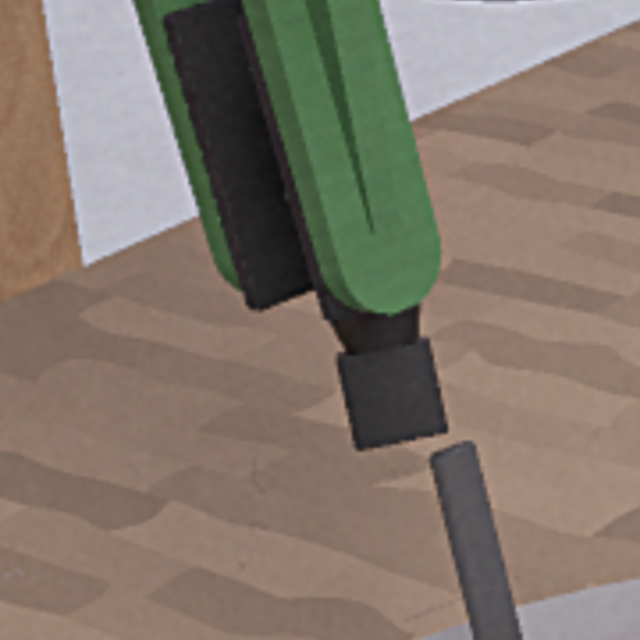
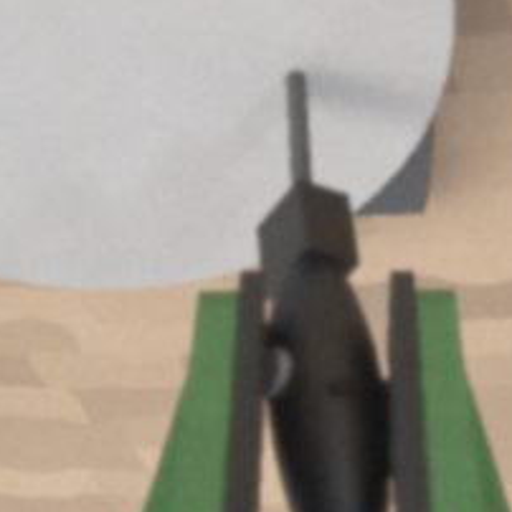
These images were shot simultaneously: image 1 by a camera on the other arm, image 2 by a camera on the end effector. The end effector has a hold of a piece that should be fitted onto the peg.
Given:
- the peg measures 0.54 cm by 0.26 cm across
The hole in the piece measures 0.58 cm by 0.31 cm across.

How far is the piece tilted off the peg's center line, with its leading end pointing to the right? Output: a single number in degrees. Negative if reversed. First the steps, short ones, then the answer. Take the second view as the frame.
Leading end at [302, 209]
30 mm back along its center line: [334, 458]
If it were straight, that would be at [314, 447]
The difference has a component of 19.3 px to the right
At about 10.86 px/mm, that's 19.3 / 10.86 = 1.8 mm
Its tail end leans asin(1.8 / 30) = 3° that way, so its leading end points to the left
Answer: -3

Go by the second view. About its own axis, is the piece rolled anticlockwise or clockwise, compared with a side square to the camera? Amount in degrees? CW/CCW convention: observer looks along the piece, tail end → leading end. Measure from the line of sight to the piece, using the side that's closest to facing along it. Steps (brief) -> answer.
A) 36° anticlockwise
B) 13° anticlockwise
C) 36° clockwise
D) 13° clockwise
Across its leading end, its midline runs from [275, 201] to [328, 217]
Square to the camera, that would run from [271, 214] to [332, 205]
So it's rolled about 36° clockwise
Answer: C

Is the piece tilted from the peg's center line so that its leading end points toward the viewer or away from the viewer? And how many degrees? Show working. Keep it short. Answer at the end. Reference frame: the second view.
Leading end at [302, 209]
30 mm back along its center line: [334, 458]
If it were straight, that would be at [314, 447]
The difference has a component of 13.1 px away from the viewer
At about 6.06 px/mm, that's 13.1 / 6.06 = 2.2 mm
Its tail end leans asin(2.2 / 30) = 4° that way, so its leading end points toward the viewer
Answer: 4° toward

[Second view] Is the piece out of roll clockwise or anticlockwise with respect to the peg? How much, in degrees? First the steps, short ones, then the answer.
Across its leading end, its midline runs from [275, 201] to [328, 217]
Matched to the peg, that would run from [271, 212] to [332, 207]
So it's rolled about 31° clockwise
Answer: 31° clockwise

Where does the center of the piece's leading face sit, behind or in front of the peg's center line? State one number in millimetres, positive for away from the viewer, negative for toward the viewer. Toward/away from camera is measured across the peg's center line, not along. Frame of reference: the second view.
-5.4

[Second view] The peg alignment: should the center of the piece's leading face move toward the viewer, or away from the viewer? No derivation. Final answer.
away

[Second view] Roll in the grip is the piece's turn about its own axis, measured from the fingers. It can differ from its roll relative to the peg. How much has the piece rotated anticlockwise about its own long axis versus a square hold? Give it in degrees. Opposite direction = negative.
-32
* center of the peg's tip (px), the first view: [451, 448]
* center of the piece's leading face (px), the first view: [402, 438]
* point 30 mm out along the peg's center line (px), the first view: [381, 163]
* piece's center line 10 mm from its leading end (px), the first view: [381, 342]
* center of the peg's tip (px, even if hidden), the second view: [303, 225]
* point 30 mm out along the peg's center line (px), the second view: [315, 454]
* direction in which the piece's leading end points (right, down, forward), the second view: [-0.13, -0.74, 0.66]
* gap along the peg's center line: 2.8 mm
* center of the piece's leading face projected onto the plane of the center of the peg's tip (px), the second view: [301, 191]
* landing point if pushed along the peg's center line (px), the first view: [408, 464]

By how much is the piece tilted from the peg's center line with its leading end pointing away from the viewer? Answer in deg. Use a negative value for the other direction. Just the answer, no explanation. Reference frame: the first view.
-5

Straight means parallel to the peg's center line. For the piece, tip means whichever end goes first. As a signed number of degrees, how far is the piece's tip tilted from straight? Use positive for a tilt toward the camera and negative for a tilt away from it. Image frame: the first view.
+5°
